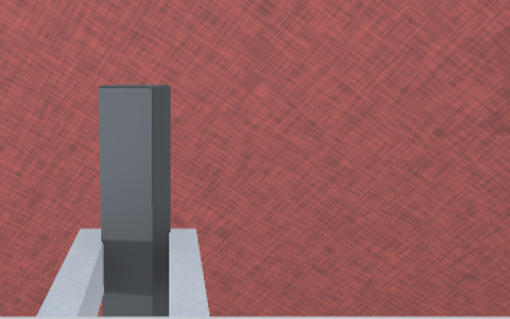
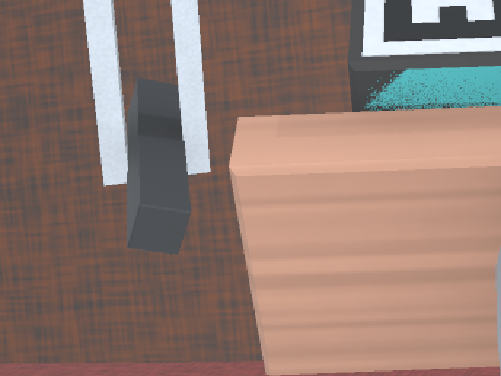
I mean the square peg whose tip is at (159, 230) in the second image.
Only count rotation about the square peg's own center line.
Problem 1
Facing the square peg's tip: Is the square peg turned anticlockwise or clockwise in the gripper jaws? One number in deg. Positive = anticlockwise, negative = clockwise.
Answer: -19

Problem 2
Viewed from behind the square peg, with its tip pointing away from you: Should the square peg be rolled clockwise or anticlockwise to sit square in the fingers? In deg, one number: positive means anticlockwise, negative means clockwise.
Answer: -19

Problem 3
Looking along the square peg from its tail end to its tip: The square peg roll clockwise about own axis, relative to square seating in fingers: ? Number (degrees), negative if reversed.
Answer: -19
